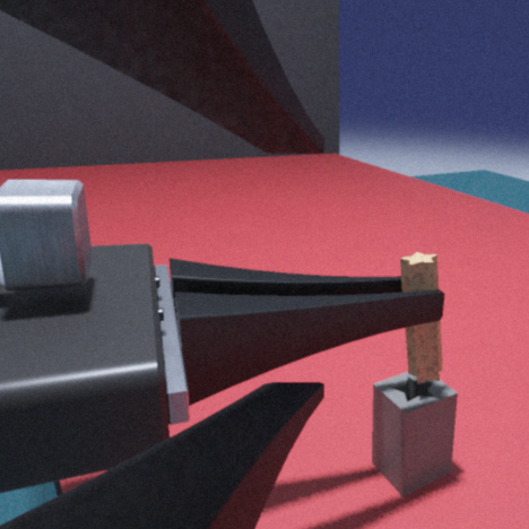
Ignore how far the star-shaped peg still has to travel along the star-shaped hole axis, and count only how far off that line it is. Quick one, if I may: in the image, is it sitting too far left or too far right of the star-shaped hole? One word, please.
right
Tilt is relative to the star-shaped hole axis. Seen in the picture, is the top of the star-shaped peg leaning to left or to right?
left
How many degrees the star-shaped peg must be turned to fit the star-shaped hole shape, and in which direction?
9.8° counterclockwise
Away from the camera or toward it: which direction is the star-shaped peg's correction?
Away from the camera.
